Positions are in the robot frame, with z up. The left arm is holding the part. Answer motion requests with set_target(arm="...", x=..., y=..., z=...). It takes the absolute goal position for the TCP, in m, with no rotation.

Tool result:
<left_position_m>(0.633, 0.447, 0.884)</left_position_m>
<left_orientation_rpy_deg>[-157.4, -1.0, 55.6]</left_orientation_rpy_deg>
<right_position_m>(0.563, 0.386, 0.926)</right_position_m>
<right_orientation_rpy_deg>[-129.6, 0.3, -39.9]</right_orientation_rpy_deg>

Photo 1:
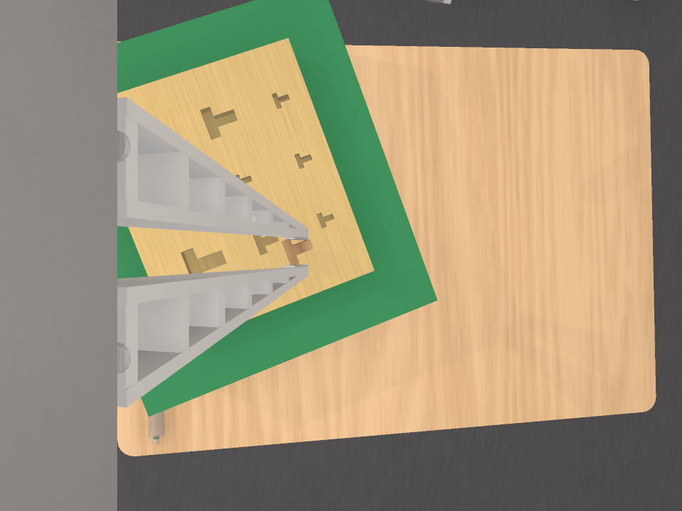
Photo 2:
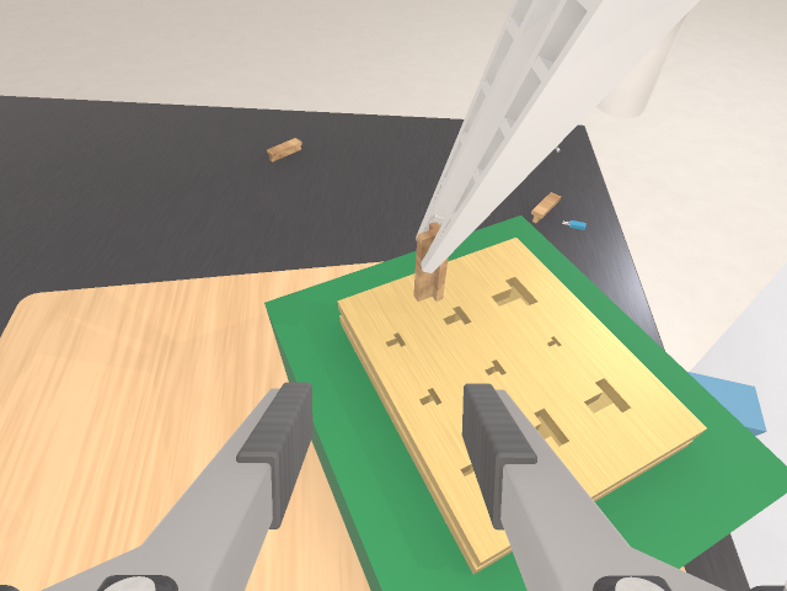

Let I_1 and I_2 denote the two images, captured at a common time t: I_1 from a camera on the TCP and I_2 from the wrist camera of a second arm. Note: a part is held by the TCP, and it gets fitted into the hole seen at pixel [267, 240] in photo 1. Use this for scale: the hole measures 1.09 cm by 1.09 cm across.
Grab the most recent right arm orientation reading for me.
[-129.6, 0.3, -39.9]
